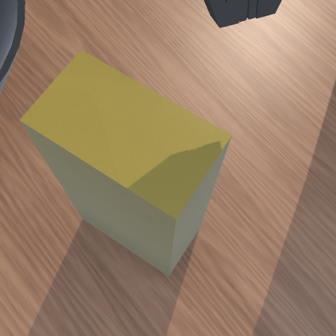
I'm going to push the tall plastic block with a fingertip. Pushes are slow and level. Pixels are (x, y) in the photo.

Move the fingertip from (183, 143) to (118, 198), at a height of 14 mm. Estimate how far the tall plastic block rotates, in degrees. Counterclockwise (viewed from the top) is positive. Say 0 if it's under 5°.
38
